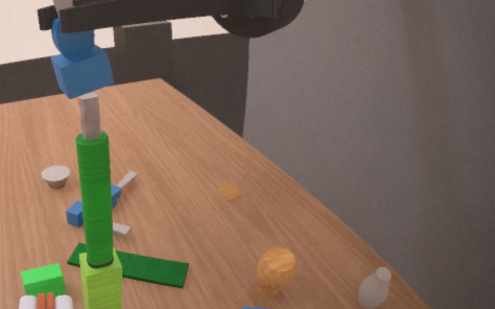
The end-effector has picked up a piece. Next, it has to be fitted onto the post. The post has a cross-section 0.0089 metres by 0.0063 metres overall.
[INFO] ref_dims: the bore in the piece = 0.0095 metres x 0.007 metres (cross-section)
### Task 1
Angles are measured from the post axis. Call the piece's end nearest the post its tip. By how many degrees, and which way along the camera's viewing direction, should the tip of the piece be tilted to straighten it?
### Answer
5° toward the camera

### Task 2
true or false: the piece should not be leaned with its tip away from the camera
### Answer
true

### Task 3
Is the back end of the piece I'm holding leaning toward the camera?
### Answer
Yes.

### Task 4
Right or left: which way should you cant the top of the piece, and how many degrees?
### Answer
Right, 8 degrees

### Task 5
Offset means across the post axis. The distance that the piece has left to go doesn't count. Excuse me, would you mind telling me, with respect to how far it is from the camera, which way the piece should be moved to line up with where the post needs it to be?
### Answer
Farther from the camera

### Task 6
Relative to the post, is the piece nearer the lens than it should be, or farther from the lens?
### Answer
Nearer

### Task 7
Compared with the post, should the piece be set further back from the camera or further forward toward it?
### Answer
Further back

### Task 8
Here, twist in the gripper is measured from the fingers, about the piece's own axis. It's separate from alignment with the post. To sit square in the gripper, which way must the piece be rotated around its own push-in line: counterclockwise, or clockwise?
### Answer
It must be rotated counterclockwise, by 22 degrees.

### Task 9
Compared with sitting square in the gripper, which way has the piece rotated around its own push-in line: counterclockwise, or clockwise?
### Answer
It has rotated clockwise, by 22 degrees.

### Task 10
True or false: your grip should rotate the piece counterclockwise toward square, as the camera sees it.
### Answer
True
